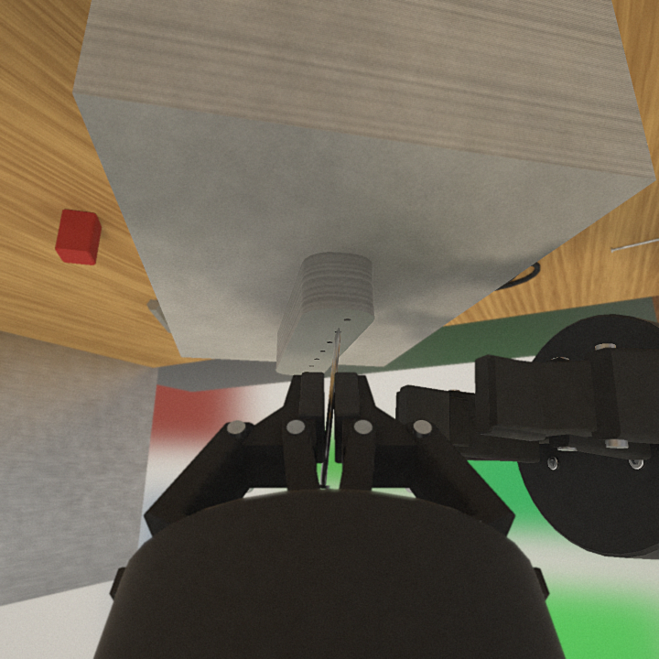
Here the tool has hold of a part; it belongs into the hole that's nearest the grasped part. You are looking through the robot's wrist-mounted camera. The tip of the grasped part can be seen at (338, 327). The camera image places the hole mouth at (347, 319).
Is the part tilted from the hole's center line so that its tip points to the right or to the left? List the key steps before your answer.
Tip at (338, 327)
30 mm back along its center line: (329, 420)
If it were straight, that would be at (339, 420)
The difference has a component of 9.9 px to the left
At about 3.26 px/mm, that's 9.9 / 3.26 = 3.0 mm
Its rear end leans asin(3.0 / 30) = 6° that way, so its tip points to the right
So: right

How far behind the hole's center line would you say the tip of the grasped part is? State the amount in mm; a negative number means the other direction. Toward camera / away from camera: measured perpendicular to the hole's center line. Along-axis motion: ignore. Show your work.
Tip at (338, 327), hole at (347, 319)
Gap along the axis ≈ 2.6 mm
Pushed straight in, it lands at (338, 319)
Its miss has a component of 0.1 px away from the viewer
Scale that way ≈ 0.97 px/mm
Offset = 0.1 / 0.97 = 0.1 mm
So: 0.1

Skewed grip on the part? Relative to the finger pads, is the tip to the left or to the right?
right
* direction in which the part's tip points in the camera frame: [0.10, -0.95, 0.29]
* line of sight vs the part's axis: 73 degrees
